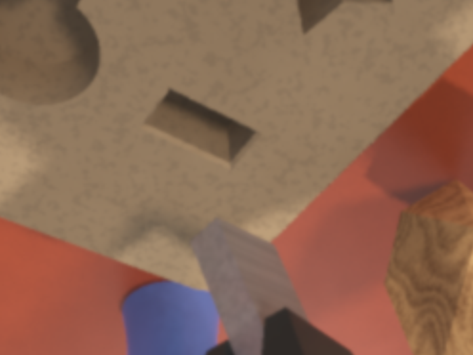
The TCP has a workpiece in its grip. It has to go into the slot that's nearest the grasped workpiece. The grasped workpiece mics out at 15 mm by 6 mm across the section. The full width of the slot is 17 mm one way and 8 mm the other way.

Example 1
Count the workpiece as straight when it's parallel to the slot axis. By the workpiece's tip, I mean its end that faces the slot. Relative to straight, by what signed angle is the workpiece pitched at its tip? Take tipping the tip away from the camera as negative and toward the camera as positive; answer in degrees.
+5°

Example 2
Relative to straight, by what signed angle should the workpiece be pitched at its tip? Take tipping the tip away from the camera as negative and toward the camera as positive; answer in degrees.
-5°

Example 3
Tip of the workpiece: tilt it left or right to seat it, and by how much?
Right by 16°

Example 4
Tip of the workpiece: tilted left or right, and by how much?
Left by 16°

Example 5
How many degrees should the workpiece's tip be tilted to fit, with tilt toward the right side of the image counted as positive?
16°

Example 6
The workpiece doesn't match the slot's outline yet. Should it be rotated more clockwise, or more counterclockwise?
It should be rotated more counterclockwise.

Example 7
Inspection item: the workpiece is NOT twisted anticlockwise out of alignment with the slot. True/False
True

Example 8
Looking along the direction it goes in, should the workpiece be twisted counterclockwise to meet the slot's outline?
Yes.

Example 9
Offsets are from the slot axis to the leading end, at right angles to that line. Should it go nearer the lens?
Yes

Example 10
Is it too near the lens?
No

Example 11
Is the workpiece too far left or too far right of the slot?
right

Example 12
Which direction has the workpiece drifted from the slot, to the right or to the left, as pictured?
It has drifted to the right.
